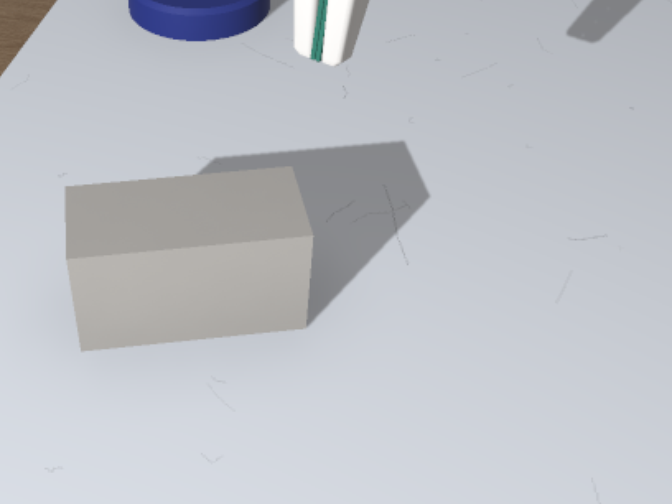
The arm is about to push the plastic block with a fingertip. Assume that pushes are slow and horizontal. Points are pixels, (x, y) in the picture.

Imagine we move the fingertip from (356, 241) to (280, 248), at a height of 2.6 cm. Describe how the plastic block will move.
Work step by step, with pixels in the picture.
In the picture, it goes mostly left.
The center of mass is at (186, 258).
The push's line passes through the center of mass.
Pushing left, through the center of mass, slides it with almost no turn.
Answer: It slides along with almost no turn.
